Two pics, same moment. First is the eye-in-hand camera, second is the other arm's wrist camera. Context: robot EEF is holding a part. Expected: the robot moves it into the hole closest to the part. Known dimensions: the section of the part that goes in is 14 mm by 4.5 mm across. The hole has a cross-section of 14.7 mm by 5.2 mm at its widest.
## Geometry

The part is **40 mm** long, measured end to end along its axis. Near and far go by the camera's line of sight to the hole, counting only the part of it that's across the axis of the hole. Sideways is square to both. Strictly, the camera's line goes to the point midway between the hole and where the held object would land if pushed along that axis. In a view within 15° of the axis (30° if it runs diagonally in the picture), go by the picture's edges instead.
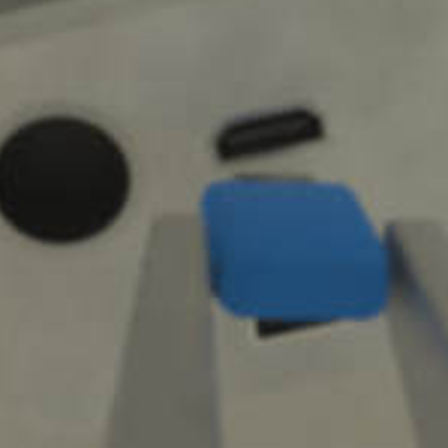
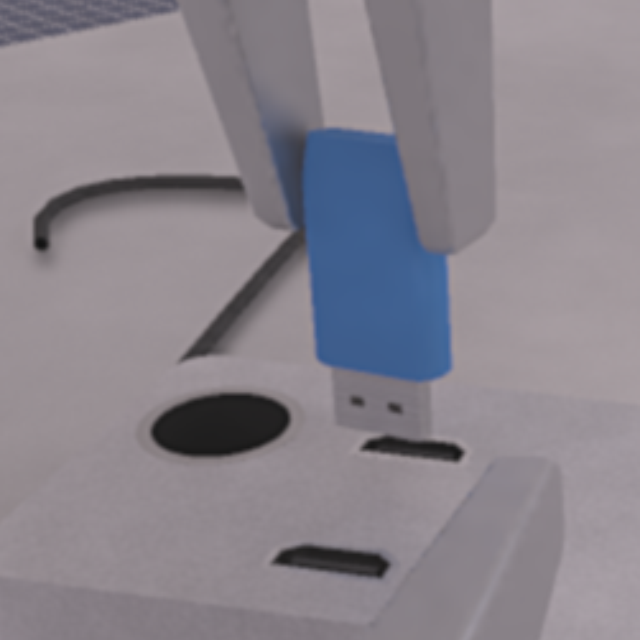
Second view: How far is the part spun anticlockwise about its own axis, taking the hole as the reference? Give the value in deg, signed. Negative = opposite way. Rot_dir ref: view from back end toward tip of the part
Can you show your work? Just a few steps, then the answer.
Across its tip, its midline runs from (345, 421) to (430, 437)
Matched to the hole, that would run from (339, 424) to (436, 433)
So it's rolled about 14° clockwise
Final answer: -14
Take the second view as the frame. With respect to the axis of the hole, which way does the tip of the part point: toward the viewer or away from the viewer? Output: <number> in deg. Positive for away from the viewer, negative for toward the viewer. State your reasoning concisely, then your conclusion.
If it were straight, the part would be seen about 60° from end-on
It's seen about 70° from end-on
Its back end leans 70 - 60 = 10° away from the viewer, so its tip points toward the viewer
Final answer: -10
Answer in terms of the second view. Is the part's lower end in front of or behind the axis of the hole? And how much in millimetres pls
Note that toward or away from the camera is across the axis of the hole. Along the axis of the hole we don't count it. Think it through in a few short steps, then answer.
The second view: tip at (387, 429), hole at (415, 447)
The first view: tip at (272, 189), hole at (268, 133)
Let g be the gap along the axis, d the offset away from the second view's camera, and s the offset to the right in the second view
s ≈ -3.4 mm
In the second view it looks 2.9 mm out along the axis: 0.86 g + 0.5 d = 2.9
In the first view it looks 7.1 mm out along the axis: 0.39 g - 0.89 d - 0.22 s = 7.1
Solving: g = 6.0 mm, d = -4.5 mm
Final answer: In front, 4.5 mm
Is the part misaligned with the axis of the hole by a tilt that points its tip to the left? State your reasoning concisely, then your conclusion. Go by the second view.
Tip at (387, 429)
30 mm back along its center line: (374, 214)
If it were straight, that would be at (367, 226)
The difference has a component of 8.2 px to the right
At about 8.01 px/mm, that's 8.2 / 8.01 = 1.0 mm
Its back end leans asin(1.0 / 30) = 2° that way, so its tip points to the left
Final answer: Yes
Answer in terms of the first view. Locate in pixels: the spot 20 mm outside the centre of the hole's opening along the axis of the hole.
(292, 194)
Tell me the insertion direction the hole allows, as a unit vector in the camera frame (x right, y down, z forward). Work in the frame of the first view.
[-0.07, -0.43, 0.90]
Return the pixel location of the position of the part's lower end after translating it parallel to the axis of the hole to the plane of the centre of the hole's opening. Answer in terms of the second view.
(391, 466)
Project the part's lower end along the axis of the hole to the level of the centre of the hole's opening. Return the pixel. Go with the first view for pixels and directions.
(265, 171)
